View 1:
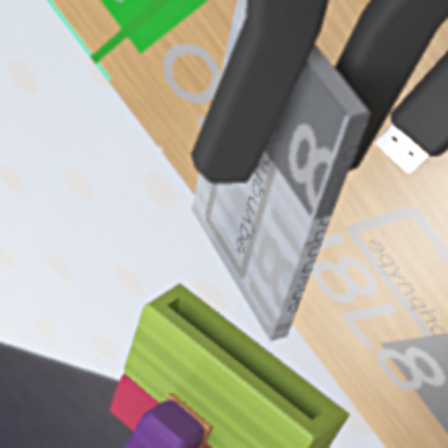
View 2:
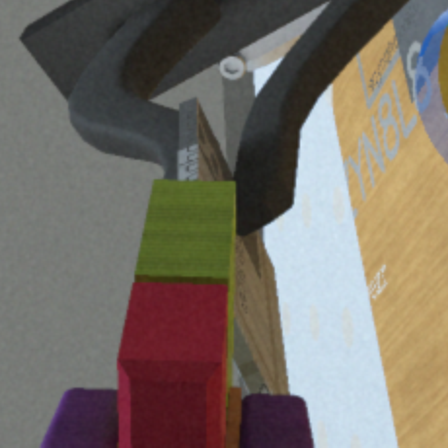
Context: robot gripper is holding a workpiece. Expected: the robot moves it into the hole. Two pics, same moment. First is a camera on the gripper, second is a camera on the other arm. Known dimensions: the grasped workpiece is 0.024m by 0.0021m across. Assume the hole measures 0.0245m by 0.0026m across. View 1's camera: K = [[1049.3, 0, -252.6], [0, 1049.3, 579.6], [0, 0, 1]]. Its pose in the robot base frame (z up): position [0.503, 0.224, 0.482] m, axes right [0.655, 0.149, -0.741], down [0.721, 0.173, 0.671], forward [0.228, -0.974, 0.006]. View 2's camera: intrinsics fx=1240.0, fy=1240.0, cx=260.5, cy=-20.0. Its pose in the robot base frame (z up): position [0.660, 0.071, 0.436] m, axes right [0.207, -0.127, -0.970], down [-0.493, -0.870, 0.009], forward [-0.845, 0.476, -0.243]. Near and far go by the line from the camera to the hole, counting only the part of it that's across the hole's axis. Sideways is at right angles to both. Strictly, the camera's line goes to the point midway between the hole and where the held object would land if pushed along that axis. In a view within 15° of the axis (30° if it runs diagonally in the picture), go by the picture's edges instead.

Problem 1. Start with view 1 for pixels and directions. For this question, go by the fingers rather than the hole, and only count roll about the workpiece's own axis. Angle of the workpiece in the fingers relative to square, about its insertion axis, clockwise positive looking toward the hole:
-11°
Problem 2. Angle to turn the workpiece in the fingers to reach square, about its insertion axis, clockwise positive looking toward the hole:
+11°
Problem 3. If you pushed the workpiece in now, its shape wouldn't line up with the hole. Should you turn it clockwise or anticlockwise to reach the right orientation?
Turn it anticlockwise.
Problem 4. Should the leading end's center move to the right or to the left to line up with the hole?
Right
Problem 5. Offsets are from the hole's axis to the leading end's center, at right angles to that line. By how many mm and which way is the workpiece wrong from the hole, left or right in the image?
4.8 mm left
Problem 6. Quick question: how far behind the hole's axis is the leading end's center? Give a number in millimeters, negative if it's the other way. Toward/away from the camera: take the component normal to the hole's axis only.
+6.5
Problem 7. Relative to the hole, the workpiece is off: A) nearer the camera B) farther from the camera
B
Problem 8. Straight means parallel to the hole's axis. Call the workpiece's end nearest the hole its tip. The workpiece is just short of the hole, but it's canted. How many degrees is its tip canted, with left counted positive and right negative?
-5°
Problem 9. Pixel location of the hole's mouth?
(243,355)
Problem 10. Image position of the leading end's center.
(236,271)
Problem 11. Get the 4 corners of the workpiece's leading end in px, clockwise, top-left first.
(190,211), (206,206), (287,338), (269,342)
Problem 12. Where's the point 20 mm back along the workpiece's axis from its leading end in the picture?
(274,140)
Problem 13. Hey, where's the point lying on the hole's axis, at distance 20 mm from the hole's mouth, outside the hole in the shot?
(298,236)
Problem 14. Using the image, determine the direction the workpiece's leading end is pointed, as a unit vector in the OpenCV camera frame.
[0.19, 0.47, 0.86]
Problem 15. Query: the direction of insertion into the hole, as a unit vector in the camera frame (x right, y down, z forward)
[0.10, 0.48, 0.87]
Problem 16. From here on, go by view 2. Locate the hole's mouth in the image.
(194,325)
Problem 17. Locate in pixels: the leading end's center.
(238,347)
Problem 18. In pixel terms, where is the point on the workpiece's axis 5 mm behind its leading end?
(236,317)
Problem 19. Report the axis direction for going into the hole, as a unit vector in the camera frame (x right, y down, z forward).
[-0.02, 0.35, -0.94]
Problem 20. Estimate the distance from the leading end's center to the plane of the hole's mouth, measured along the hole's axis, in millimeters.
6.8 mm
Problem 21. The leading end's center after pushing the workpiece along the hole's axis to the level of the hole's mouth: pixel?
(235,396)
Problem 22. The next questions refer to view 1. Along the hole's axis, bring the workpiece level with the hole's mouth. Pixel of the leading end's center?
(221,309)
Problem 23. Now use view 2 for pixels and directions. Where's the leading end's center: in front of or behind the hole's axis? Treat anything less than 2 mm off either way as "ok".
Behind
